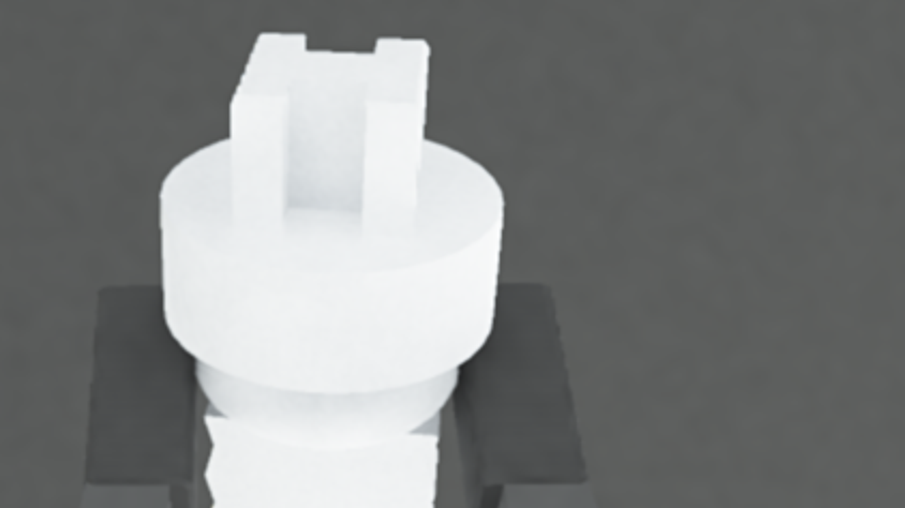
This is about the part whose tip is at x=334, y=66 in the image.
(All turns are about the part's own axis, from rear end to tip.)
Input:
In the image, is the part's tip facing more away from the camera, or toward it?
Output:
Toward
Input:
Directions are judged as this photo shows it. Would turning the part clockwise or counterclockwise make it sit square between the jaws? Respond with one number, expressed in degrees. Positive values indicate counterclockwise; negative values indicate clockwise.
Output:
9
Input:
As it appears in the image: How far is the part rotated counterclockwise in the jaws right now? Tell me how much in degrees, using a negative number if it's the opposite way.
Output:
-9
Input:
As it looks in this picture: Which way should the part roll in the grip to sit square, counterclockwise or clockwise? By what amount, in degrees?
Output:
9° counterclockwise
